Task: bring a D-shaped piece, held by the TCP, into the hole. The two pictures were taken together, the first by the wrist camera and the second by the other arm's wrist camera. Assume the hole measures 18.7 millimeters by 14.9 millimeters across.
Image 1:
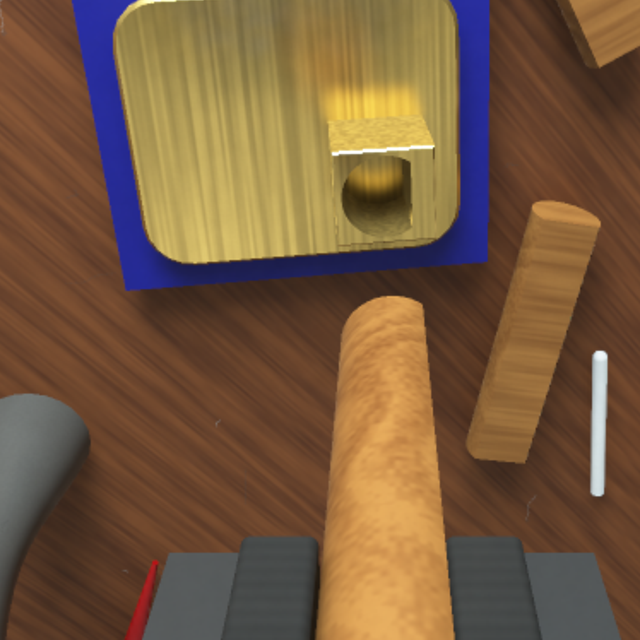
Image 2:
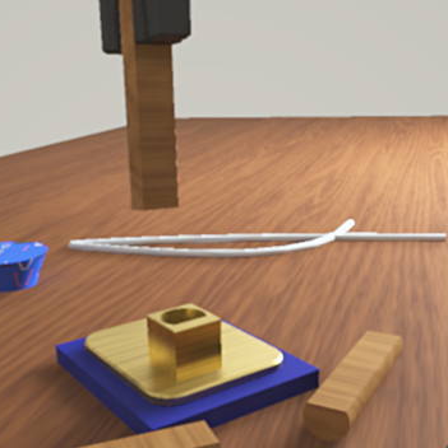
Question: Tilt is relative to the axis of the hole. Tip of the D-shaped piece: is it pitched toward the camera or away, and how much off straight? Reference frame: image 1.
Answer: Away, 4°
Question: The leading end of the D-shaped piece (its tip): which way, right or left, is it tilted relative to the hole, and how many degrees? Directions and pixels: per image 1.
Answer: Right, 4°
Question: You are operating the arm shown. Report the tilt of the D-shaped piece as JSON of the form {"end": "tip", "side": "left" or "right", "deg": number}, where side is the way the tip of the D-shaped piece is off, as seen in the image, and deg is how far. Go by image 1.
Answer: {"end": "tip", "side": "right", "deg": 4}
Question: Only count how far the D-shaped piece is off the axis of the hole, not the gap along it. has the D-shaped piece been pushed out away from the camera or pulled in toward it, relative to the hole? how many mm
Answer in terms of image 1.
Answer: pushed out away from the camera, 7.6 mm
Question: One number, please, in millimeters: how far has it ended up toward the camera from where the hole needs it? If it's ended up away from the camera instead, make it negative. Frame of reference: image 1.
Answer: -7.6 mm
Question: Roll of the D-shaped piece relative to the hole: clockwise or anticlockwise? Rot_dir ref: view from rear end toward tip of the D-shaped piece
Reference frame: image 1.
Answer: clockwise
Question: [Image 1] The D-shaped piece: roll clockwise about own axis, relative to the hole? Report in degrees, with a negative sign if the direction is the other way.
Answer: 3
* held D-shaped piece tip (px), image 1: (392, 342)
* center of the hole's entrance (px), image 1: (385, 197)
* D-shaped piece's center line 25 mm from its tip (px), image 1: (394, 426)
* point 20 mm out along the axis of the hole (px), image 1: (395, 237)
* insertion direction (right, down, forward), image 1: [-0.09, -0.42, 0.91]
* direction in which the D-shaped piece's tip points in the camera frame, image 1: [0.00, -0.37, 0.93]
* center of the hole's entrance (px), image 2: (183, 316)
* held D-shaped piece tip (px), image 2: (155, 207)
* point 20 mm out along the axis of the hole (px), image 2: (181, 268)
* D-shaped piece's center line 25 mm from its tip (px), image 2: (151, 138)
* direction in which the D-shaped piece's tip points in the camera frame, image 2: [0.04, 0.97, 0.26]
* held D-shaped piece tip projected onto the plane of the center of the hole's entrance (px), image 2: (161, 318)
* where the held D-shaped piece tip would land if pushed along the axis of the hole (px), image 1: (372, 233)
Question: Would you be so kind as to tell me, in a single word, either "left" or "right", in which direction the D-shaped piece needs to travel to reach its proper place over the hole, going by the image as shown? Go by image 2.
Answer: right
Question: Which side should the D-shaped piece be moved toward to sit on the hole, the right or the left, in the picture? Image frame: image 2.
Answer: right
